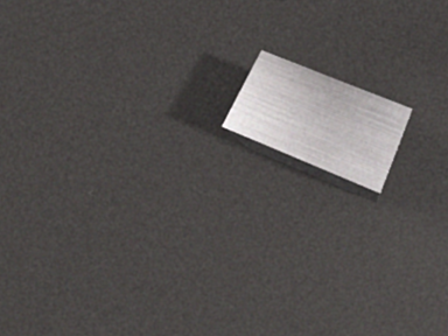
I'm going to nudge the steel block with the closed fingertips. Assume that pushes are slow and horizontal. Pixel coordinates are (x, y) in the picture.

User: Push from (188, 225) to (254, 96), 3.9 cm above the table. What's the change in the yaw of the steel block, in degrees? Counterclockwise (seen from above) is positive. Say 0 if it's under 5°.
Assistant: -25
